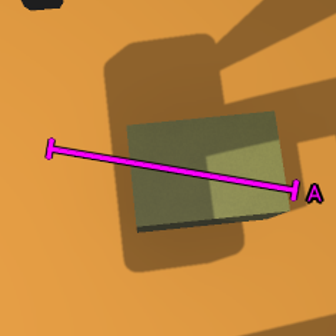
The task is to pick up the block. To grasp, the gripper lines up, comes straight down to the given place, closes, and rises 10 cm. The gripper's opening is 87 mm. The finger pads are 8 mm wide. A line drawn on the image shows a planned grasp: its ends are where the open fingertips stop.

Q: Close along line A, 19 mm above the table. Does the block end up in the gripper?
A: Yes
